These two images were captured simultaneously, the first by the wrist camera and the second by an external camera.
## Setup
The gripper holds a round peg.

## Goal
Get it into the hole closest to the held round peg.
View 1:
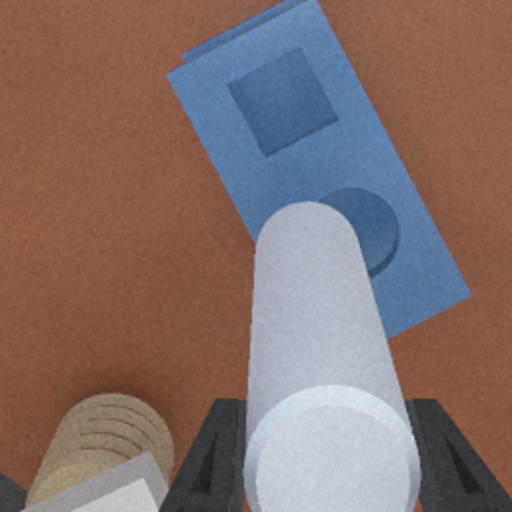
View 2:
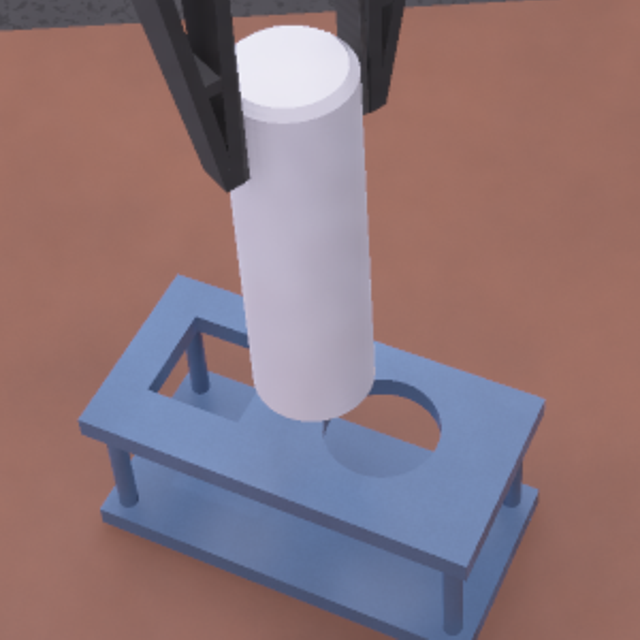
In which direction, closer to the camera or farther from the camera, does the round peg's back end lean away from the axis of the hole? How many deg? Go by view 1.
Closer, 0.8 degrees
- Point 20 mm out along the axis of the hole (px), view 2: (379, 375)
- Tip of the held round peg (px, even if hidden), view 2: (314, 377)
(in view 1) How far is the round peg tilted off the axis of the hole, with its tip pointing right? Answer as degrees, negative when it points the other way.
-0.6
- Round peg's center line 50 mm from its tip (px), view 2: (301, 225)
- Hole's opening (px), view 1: (352, 234)
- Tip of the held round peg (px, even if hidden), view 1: (307, 250)
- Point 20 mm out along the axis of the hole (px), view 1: (359, 261)
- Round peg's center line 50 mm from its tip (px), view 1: (317, 341)
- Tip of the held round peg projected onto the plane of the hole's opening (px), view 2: (320, 444)
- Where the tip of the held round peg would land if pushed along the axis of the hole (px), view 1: (304, 216)
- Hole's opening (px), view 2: (381, 427)
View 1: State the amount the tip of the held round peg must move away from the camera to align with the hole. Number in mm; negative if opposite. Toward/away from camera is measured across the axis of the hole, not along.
7.5
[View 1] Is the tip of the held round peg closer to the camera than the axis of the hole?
Yes
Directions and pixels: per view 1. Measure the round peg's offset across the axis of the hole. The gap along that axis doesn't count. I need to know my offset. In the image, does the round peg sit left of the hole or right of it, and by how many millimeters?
Left of it, 13.3 mm
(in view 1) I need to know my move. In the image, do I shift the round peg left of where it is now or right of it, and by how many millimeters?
Right of it, 13.3 mm
